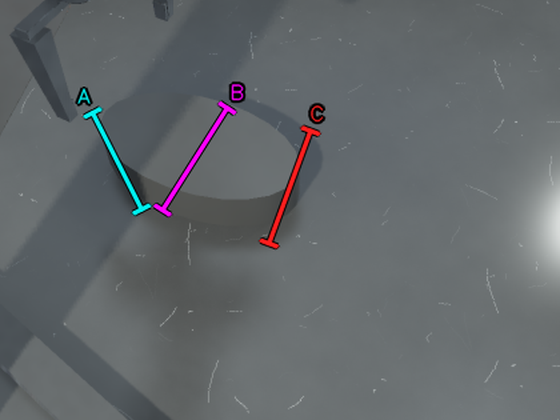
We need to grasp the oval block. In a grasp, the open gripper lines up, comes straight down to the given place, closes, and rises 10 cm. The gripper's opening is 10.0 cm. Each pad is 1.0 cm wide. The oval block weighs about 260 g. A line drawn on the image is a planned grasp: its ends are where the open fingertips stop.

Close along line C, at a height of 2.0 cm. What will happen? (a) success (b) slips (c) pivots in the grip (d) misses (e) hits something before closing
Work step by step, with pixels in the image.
Open fingertips: (269, 243) and (310, 130)
Way in: clear.
The fingers overlap it by 1.0 cm from their tips.
They meet a corner or a slope.
That's too steep for friction to hold.
Answer: b
